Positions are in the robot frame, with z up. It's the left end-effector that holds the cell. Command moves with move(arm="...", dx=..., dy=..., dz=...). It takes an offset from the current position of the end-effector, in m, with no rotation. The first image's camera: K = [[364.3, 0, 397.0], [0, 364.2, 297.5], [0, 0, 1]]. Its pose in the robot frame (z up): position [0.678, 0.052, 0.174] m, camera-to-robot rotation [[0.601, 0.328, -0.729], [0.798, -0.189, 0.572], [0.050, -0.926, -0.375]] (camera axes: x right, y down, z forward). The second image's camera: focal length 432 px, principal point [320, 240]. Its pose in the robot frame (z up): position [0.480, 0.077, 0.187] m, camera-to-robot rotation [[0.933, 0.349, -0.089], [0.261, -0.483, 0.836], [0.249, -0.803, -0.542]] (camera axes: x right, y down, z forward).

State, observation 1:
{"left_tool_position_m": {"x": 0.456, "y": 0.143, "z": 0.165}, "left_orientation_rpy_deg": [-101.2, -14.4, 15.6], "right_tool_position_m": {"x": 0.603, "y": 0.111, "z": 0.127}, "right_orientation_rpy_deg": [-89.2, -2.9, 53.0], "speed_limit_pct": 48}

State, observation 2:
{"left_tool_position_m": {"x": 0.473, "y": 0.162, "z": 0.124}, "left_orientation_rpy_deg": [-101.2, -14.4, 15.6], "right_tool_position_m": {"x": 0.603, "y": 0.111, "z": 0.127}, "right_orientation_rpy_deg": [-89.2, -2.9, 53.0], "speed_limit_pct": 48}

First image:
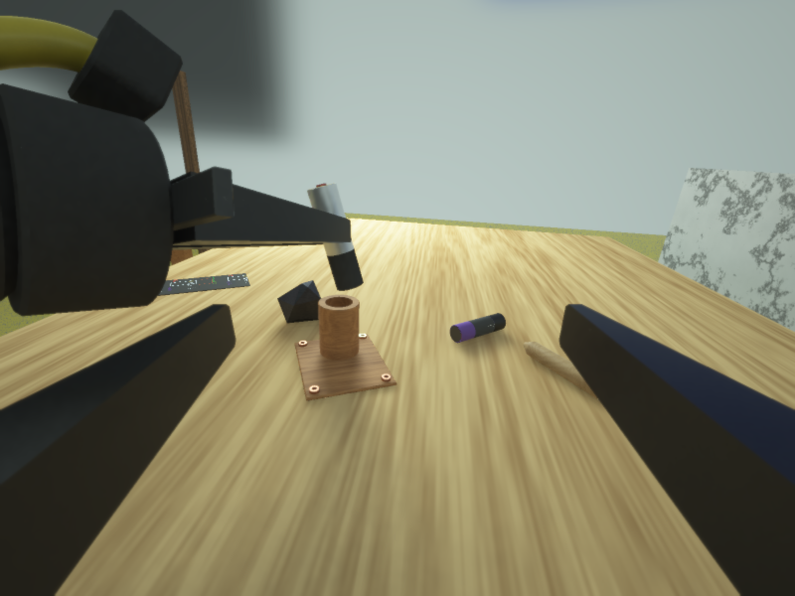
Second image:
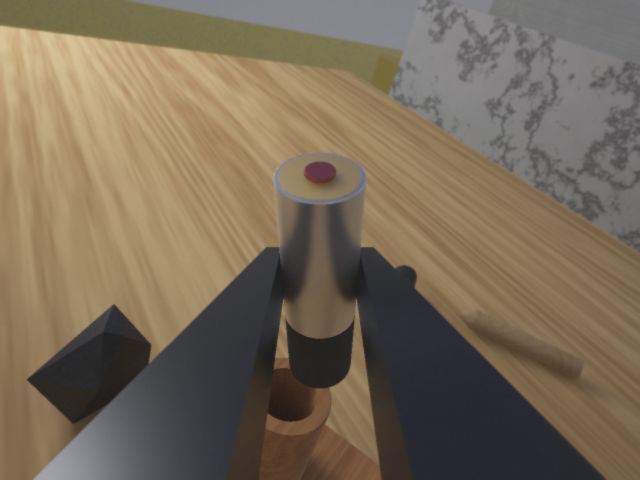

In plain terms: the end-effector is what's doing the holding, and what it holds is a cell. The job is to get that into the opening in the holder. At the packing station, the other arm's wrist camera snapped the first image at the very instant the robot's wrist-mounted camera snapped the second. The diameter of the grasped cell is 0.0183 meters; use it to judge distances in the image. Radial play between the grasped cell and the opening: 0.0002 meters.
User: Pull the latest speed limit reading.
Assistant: 48%
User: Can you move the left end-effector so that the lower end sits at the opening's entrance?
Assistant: move(arm="left", dx=-0.006, dy=-0.006, dz=-0.012)
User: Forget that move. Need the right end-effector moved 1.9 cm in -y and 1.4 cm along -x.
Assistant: move(arm="right", dx=-0.014, dy=-0.019, dz=0.000)
